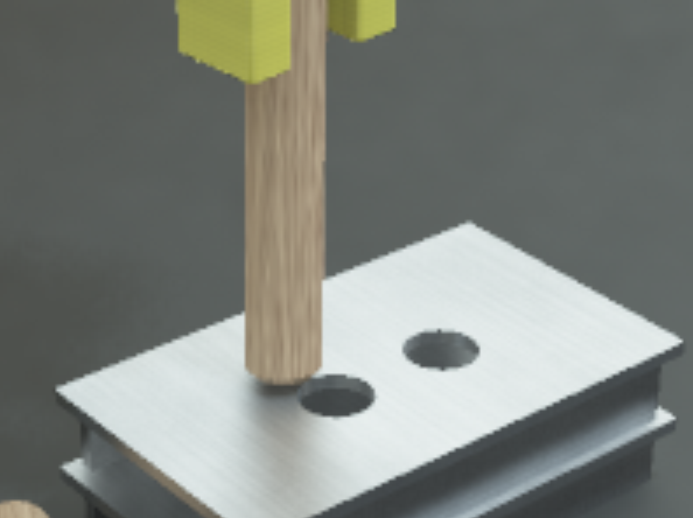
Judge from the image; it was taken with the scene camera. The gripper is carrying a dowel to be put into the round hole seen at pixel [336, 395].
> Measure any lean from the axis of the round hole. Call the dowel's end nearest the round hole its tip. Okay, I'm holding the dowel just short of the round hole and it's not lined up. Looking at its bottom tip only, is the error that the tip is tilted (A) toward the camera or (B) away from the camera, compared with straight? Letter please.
A
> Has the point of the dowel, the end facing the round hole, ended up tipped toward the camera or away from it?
Toward the camera
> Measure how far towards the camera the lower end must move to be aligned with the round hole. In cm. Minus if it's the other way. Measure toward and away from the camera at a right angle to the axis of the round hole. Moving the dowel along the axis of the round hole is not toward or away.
0.5
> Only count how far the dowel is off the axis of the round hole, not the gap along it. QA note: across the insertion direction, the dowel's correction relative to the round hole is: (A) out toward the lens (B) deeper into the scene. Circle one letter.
A
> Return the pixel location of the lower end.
(283, 374)
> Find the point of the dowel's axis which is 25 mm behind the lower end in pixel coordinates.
(284, 242)
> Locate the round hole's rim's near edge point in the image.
(336, 417)
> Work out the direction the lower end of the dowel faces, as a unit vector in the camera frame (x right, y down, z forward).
[-0.01, 0.93, 0.37]
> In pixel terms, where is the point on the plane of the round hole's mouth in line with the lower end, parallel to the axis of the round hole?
(283, 379)
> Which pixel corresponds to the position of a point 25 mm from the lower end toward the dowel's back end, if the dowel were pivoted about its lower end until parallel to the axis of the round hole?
(281, 253)
